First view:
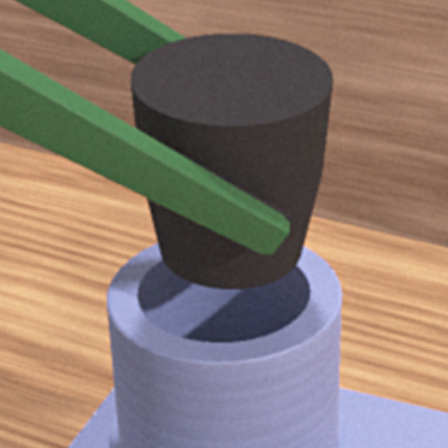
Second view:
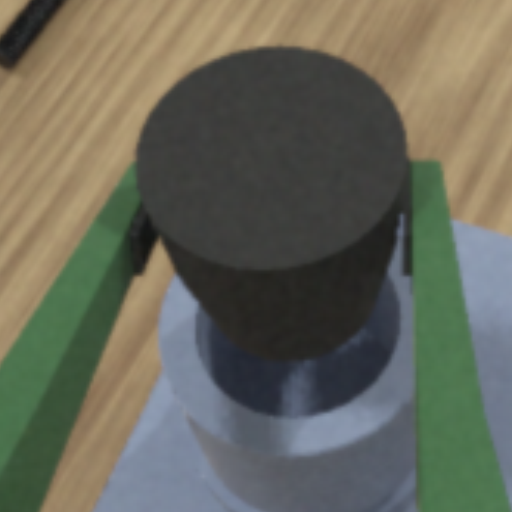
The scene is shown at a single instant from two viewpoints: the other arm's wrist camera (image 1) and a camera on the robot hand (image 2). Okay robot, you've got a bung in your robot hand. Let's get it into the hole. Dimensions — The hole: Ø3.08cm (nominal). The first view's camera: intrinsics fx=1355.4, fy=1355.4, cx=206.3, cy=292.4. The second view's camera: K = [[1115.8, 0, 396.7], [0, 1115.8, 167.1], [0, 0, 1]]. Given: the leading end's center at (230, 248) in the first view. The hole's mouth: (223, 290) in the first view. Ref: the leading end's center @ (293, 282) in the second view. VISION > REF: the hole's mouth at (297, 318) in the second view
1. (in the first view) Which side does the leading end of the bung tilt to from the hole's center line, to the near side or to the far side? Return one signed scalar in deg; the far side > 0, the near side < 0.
1
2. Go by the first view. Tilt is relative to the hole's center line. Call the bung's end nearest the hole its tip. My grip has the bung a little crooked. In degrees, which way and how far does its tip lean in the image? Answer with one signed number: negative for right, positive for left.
2°
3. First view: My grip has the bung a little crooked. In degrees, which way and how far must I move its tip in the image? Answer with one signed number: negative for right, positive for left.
-2°
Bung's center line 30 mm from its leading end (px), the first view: (231, 93)
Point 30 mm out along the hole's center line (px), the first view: (219, 141)
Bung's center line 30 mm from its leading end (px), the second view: (273, 164)
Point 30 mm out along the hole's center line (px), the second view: (276, 218)
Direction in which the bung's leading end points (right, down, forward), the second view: [0.00, 0.56, 0.83]
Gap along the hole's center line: 9.1 mm
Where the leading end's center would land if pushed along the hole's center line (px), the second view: (298, 309)
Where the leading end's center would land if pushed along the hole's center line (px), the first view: (232, 291)
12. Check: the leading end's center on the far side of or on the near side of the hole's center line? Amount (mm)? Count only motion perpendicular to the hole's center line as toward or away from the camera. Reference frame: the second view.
Far side, 1.4 mm
